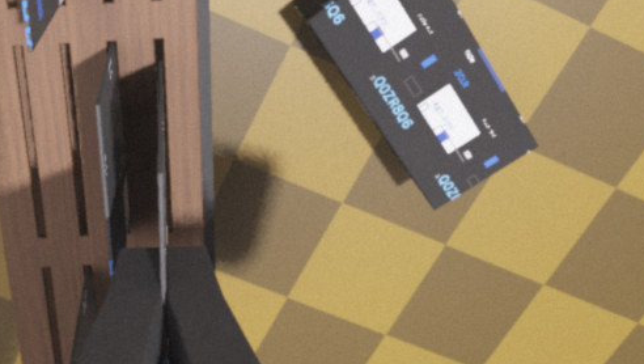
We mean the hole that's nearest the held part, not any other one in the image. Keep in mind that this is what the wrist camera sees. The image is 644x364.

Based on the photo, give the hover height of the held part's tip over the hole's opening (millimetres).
1.2
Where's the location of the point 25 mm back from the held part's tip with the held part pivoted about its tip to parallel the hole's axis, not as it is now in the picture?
[163, 195]
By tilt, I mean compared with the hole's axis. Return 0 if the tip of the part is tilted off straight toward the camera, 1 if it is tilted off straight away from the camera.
1
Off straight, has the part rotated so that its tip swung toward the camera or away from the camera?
Away from the camera
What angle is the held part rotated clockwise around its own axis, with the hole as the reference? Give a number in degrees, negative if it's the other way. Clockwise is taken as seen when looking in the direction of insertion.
1
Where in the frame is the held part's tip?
[163, 159]
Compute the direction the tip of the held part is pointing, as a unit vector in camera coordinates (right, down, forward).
[0.01, -0.42, 0.91]
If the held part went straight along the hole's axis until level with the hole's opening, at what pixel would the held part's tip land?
[163, 157]
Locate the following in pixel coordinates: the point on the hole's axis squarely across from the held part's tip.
[163, 142]
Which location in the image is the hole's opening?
[163, 141]
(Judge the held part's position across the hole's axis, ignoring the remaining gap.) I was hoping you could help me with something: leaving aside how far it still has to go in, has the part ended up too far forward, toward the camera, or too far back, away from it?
back
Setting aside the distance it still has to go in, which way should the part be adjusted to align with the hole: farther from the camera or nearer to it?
Nearer
